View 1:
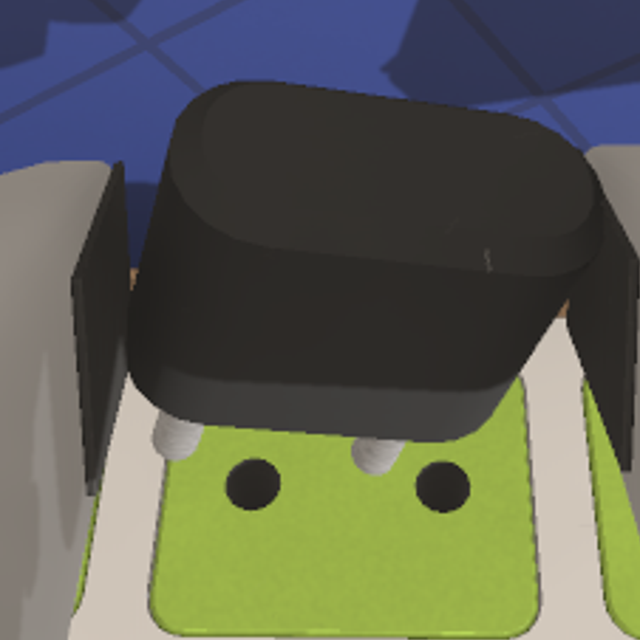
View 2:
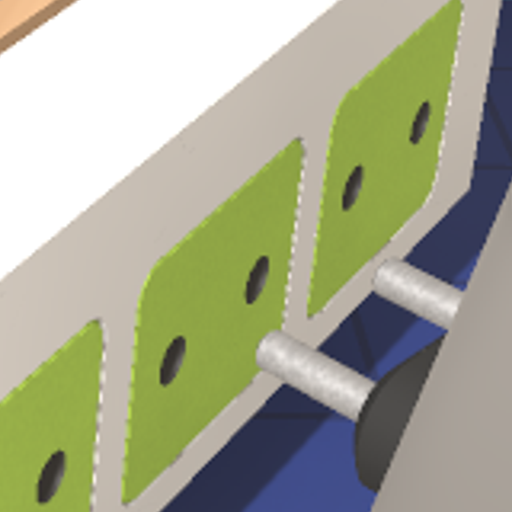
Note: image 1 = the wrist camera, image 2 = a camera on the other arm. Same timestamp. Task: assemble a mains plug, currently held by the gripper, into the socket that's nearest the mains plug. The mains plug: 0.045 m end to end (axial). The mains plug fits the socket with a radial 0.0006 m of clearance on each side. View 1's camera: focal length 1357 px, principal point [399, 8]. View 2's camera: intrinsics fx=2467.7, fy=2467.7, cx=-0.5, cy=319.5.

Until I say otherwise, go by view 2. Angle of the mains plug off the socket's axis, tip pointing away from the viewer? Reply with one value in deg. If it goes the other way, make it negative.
12
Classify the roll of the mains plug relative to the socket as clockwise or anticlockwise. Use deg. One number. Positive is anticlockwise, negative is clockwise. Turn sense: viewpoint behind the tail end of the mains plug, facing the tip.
3
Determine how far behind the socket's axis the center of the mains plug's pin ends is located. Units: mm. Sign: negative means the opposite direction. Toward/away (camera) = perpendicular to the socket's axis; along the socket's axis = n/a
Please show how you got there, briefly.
View 2: tip at [326, 309], socket at [216, 319]
View 1: tip at [274, 448], socket at [348, 485]
Let g be the gap along the axis, d the offset away from view 2's camera, and s the offset downward in view 2
s ≈ -4.9 mm
In view 2 it looks 10.5 mm out along the axis: 0.94 g + 0.35 d = 10.5
In view 1 it looks -6.9 mm across the axis (right is positive): -0.8 d + 0.6 s = -6.9
Solving: g = 9.3 mm, d = 5.0 mm
Answer: 5.0
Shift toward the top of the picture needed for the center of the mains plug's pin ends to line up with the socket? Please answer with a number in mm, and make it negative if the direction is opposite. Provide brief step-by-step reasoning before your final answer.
Tip at [326, 309], socket at [216, 319]
Gap along the axis ≈ 9.4 mm
Pushed straight in, it lands at [247, 281]
Its miss has a component of 46.0 px toward the top of the picture
Scale that way ≈ 9.42 px/mm
Offset = 46.0 / 9.42 = 4.9 mm
Answer: -4.9
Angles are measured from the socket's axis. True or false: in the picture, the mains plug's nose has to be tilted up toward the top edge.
False
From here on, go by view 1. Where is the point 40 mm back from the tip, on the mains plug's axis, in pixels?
[385, 200]
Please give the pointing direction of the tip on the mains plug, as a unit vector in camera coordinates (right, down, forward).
[-0.27, 0.69, 0.68]
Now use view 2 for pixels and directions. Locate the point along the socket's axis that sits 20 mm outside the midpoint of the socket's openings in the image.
[389, 382]
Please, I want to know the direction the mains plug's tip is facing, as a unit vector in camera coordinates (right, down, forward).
[-0.69, -0.41, 0.59]
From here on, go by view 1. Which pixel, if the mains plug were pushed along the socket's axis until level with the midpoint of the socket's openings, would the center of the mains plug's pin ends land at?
[278, 494]
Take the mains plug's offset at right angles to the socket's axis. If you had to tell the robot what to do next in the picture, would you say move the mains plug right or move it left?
I'd say move it right.
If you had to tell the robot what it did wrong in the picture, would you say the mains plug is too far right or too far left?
I'd say it's too far left.
